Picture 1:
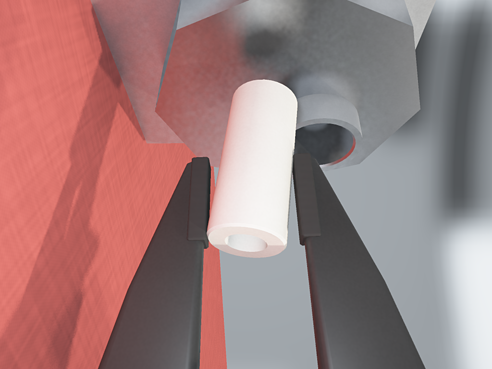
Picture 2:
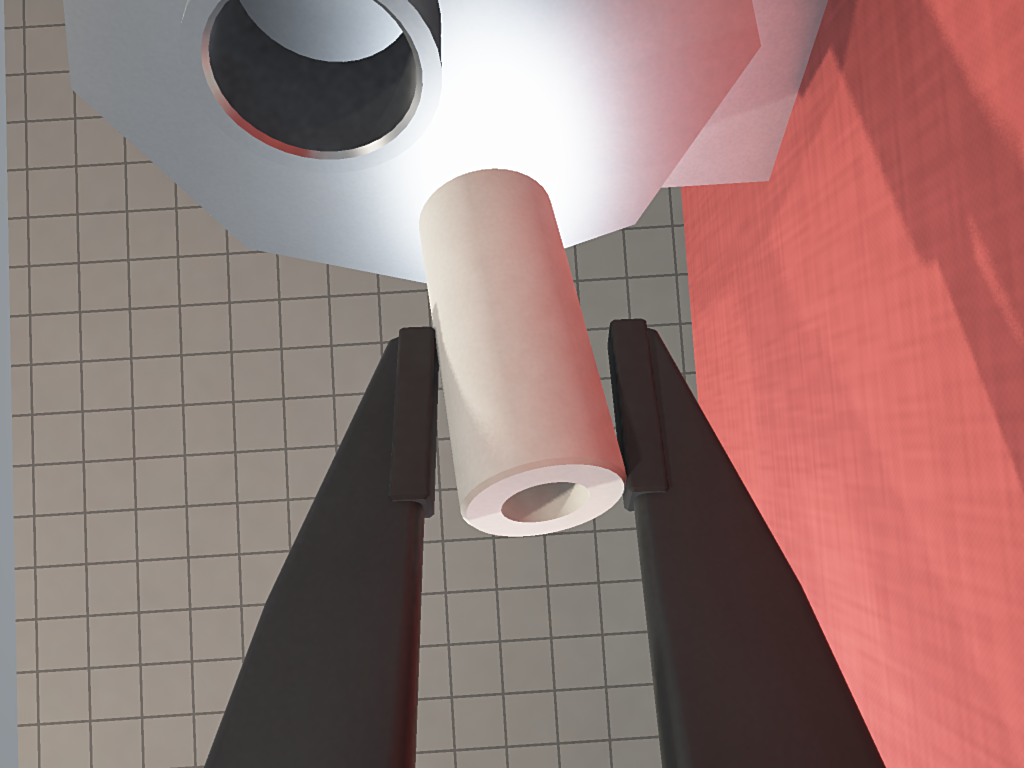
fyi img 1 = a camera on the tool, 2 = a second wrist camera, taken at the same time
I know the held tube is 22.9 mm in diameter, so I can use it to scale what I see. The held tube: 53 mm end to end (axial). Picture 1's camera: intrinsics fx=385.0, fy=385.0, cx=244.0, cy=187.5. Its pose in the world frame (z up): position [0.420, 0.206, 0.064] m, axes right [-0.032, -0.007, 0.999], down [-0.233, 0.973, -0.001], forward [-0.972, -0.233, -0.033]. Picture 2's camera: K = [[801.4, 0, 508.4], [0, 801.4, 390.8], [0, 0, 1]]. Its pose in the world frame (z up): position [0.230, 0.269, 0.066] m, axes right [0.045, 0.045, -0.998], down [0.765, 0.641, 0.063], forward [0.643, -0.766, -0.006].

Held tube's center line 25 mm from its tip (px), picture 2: (510, 338)
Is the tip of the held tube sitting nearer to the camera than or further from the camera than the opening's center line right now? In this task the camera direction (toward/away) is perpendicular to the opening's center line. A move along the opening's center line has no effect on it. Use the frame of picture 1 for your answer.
Nearer
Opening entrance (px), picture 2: (314, 76)
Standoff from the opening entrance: 0.25 cm
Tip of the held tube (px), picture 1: (264, 104)
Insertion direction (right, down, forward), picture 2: [-0.06, -0.85, 0.53]
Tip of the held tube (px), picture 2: (486, 220)
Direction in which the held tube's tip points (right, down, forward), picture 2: [-0.17, -0.83, 0.53]
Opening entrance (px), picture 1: (318, 147)
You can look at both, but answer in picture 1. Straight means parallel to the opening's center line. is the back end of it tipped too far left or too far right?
left
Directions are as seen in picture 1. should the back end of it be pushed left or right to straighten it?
right
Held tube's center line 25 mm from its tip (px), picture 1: (256, 162)
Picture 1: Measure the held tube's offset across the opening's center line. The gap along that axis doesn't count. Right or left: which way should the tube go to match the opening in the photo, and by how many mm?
Right, 19.1 mm
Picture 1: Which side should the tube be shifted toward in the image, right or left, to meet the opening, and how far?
Right, 19.1 mm
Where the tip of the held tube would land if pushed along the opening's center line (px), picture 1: (264, 99)
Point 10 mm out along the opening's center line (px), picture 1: (320, 167)
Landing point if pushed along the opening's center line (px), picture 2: (485, 210)
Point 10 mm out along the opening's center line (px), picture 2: (309, 123)
